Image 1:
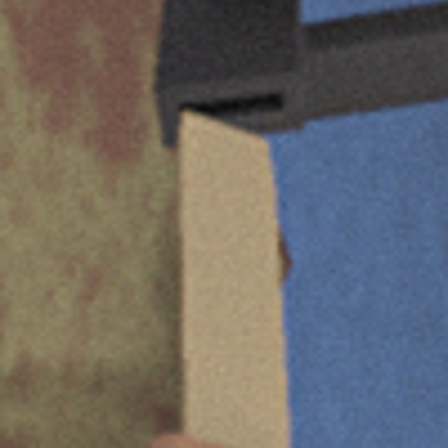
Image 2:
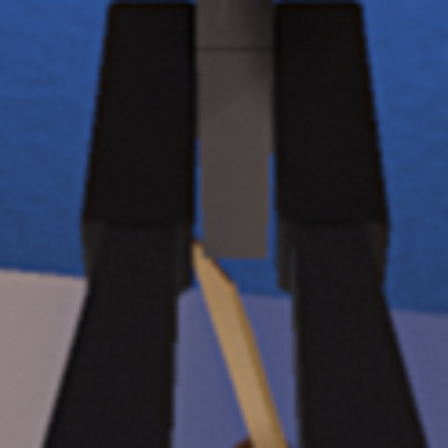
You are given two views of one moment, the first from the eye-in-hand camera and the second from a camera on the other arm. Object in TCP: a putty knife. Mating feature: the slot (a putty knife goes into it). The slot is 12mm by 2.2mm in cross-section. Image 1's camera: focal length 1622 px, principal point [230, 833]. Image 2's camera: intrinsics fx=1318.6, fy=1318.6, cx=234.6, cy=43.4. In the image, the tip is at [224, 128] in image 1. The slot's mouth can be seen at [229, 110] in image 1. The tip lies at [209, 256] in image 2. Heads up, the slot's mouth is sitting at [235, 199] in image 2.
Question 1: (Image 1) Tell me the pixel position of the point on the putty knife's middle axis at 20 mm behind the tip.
[229, 254]
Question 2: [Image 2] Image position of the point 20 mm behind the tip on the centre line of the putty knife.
[241, 357]
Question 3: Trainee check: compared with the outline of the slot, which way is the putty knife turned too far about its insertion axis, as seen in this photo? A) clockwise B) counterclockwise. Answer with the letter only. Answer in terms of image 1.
A
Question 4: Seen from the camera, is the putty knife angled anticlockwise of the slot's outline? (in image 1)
No
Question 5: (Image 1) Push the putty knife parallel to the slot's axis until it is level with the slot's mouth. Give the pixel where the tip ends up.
[226, 85]
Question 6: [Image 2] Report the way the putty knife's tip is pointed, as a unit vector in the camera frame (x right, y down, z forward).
[-0.19, -0.74, -0.64]
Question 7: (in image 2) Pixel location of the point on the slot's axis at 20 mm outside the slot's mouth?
[235, 308]
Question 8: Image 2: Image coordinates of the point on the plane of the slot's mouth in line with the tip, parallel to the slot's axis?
[208, 200]
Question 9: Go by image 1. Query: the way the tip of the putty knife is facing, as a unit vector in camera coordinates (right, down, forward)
[-0.03, -0.87, 0.48]
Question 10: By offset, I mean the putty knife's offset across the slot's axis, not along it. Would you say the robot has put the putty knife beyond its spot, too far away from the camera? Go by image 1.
No
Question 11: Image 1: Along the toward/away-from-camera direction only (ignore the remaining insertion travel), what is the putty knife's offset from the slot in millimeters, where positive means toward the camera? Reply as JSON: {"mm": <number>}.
{"mm": 2.9}
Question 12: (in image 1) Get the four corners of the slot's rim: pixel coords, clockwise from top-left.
[177, 108], [279, 94], [282, 113], [180, 125]
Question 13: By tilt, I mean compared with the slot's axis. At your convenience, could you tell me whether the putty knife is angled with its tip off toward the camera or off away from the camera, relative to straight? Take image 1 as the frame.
Toward
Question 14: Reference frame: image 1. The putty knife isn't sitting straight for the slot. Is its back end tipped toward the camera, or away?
Away
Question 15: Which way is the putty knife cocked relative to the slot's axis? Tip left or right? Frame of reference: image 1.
left
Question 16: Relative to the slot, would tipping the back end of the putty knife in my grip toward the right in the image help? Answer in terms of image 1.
No
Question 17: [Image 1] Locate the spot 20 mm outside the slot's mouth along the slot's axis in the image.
[225, 200]
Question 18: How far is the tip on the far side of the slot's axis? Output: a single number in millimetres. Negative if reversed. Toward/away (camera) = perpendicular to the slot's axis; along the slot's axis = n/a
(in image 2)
0.0
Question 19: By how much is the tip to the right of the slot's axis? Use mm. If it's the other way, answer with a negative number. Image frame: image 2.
-3.0
